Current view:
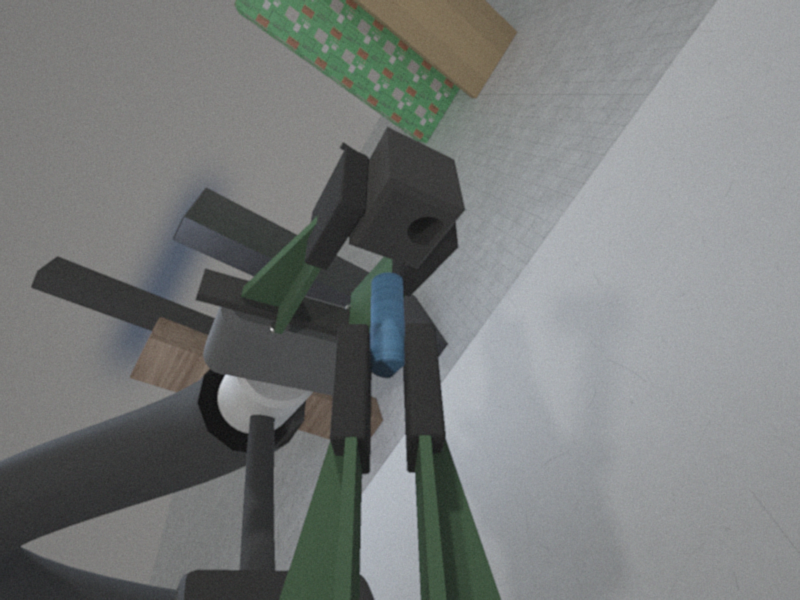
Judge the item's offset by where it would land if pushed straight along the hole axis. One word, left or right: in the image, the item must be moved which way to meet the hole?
right
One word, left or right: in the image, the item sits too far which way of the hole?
left
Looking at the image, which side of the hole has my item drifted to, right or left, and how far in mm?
Left, 13.4 mm
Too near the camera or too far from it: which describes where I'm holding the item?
Too far from it.
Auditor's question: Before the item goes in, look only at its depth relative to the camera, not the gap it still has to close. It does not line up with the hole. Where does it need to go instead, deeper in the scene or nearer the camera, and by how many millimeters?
Nearer the camera, 18.9 mm
